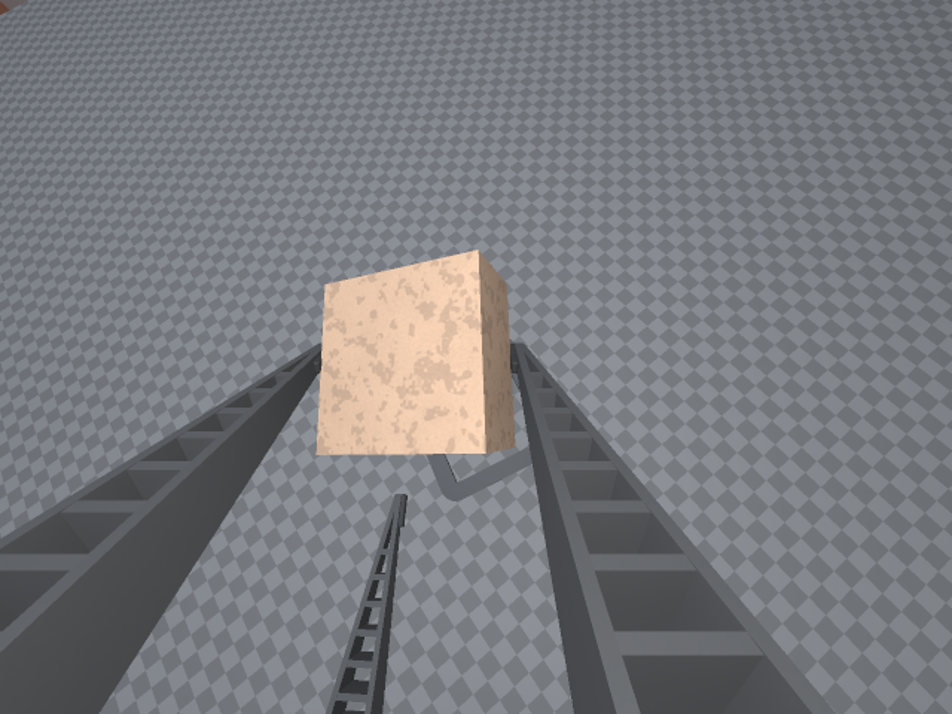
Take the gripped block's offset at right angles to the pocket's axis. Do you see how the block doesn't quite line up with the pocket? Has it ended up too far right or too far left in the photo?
It's ended up too far left.
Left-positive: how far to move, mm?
-6.7 mm
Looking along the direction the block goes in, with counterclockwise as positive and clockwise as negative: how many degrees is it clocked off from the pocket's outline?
-25°
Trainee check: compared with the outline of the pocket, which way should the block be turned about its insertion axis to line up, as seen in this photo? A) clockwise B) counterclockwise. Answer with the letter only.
B
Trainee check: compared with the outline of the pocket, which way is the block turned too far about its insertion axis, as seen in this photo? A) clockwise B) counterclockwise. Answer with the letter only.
A
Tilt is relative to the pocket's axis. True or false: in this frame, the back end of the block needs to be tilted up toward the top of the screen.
True
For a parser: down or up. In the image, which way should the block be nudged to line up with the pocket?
down
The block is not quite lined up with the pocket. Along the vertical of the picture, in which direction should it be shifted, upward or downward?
Downward
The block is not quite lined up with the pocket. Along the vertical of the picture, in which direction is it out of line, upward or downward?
Upward
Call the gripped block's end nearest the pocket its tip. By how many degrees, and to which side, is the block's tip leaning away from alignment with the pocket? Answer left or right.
16 degrees, right
